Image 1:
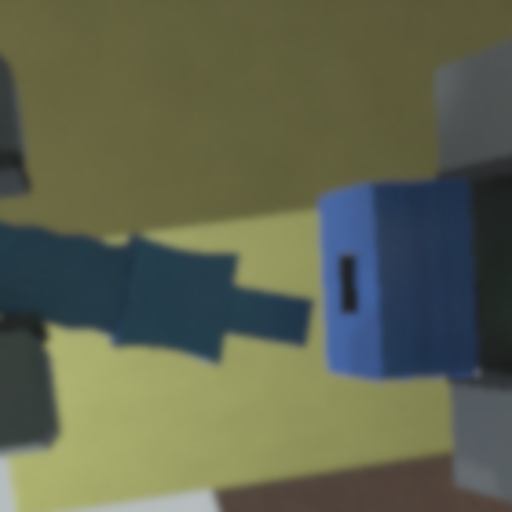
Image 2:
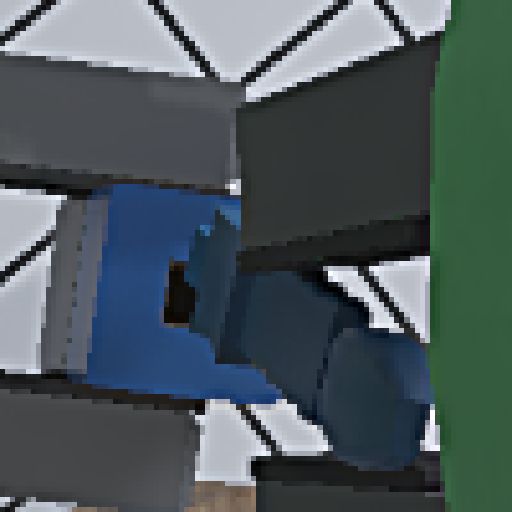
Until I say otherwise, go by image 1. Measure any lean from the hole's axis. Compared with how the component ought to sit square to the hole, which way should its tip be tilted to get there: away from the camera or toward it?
Toward it
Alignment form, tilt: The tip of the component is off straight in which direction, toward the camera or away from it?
The tip is off straight by 2° away from the camera.
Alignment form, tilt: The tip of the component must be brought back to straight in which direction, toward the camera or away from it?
The tip must be brought back 2° toward the camera.
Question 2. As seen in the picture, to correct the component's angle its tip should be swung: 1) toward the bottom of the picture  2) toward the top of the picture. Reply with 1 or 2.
2
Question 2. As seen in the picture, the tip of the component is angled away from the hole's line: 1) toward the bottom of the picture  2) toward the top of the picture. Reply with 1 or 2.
1
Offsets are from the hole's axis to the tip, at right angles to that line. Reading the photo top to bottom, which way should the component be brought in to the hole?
Toward the top
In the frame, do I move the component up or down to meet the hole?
up
